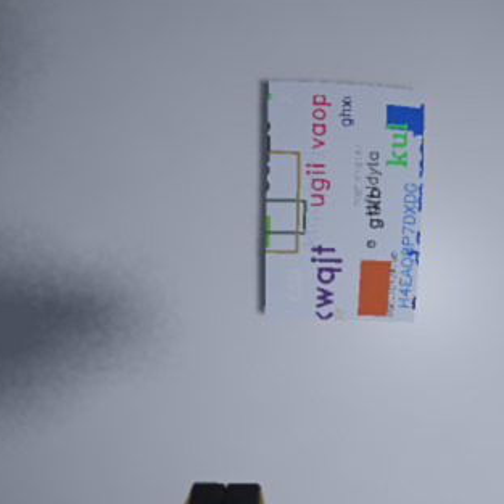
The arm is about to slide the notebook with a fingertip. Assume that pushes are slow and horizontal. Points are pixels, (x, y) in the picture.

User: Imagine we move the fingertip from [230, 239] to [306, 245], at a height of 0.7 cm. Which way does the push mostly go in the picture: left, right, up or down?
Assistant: right

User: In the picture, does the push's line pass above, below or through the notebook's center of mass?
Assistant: Below it

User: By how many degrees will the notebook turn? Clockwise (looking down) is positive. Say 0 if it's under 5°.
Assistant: -18
